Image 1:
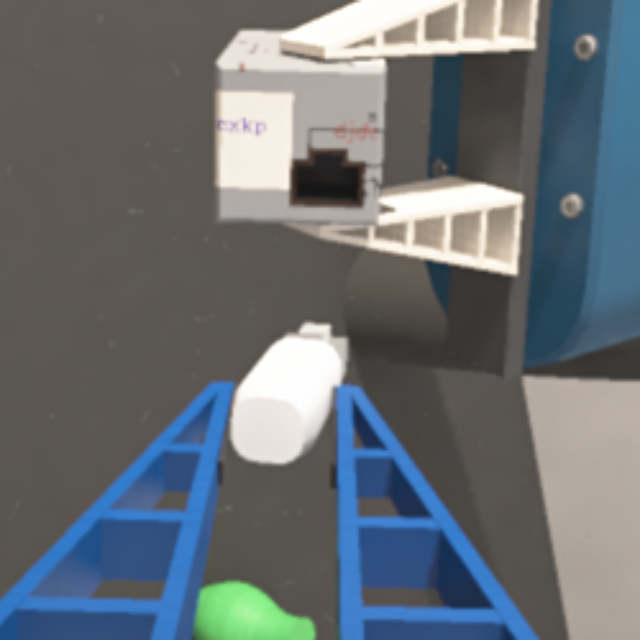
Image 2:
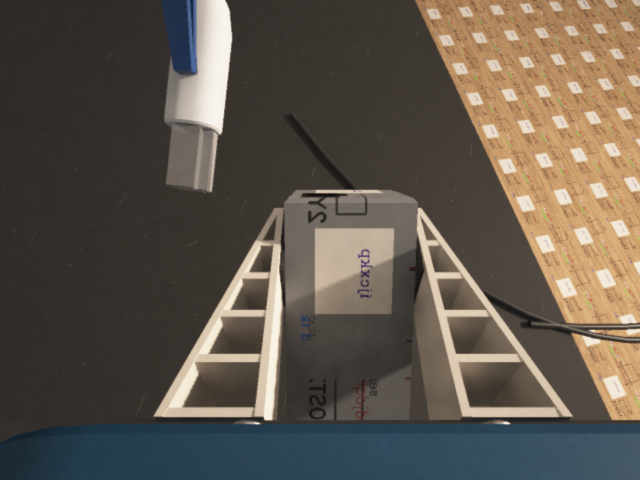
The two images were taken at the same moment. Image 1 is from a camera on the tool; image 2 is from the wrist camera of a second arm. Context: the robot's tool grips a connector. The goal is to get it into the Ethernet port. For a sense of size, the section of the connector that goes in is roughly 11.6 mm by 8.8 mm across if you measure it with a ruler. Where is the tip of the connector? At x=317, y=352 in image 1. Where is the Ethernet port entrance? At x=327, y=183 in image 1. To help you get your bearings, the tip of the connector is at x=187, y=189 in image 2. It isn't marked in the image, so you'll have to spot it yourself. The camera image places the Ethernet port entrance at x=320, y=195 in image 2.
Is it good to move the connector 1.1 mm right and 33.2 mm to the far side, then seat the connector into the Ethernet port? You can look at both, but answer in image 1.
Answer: No. That move goes the wrong way. Tilt the connector's back end 9° right and 7° to the far side, pivoting on its tip. Move the connector 1.1 mm right and 33.2 mm to the near side. Then slide it straight in.
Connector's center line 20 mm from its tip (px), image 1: x=298, y=381
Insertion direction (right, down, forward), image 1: [0.00, -0.25, 0.97]
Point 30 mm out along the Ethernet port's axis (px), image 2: x=320, y=67
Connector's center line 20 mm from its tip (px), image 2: x=195, y=109
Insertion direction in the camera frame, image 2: [0.00, 0.98, 0.18]
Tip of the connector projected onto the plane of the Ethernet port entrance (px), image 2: x=187, y=194
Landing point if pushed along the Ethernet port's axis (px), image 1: x=317, y=349
